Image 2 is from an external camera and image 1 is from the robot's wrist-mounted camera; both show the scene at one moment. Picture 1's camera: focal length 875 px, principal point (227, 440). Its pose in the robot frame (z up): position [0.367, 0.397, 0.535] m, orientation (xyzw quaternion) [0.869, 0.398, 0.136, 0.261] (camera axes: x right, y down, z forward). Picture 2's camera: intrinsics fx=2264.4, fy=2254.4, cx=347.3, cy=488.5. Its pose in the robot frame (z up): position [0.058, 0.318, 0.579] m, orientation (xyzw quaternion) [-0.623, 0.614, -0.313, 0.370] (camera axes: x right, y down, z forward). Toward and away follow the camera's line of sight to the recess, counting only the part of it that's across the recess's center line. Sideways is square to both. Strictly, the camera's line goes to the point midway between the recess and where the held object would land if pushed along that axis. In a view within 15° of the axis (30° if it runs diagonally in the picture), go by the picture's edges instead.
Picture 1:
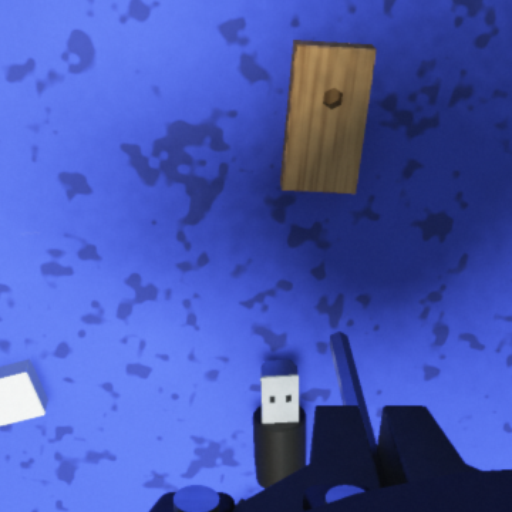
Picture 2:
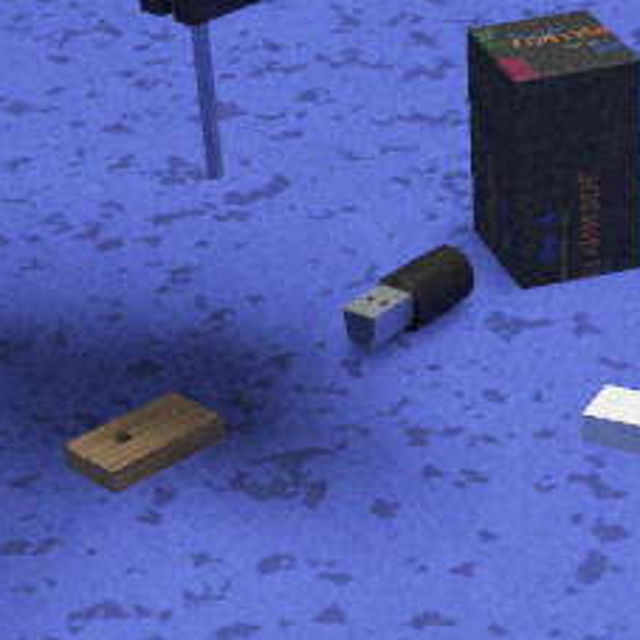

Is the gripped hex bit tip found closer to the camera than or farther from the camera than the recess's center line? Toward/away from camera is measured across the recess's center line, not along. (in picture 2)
farther

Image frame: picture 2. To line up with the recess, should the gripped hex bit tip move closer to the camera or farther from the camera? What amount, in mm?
15.0 mm closer

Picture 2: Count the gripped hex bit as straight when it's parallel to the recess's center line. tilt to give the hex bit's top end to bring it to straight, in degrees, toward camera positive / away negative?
-2°

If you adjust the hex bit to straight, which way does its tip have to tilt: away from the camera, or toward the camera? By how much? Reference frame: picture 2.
Toward the camera, 2 degrees

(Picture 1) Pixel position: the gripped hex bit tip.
(338, 339)

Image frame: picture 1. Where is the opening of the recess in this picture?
(332, 98)

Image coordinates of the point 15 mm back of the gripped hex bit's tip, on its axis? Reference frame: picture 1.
(349, 385)

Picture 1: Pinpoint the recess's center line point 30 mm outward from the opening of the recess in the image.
(357, 145)

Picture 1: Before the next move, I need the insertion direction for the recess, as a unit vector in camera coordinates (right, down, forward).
[-0.03, -0.56, 0.83]

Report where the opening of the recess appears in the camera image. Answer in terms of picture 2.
(122, 437)

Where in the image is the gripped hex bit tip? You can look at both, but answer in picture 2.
(215, 177)

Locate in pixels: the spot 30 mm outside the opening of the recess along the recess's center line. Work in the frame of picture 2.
(103, 292)

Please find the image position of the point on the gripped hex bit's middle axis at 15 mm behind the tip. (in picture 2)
(207, 100)

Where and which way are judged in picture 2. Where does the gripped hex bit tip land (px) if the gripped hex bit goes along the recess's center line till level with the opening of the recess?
(237, 384)

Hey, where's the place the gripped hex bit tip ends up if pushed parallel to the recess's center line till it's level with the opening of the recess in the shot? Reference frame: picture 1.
(309, 238)

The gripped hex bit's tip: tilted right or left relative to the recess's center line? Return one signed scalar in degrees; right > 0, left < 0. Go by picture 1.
+1

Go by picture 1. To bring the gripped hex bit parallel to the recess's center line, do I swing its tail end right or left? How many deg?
1° right
